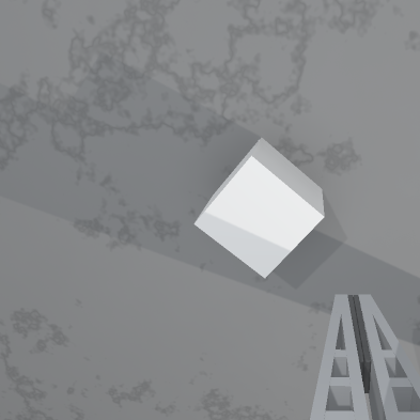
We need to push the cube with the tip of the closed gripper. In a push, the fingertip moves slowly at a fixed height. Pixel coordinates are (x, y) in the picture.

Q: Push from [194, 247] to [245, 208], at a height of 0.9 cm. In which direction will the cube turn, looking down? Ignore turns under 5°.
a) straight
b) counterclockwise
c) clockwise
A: a
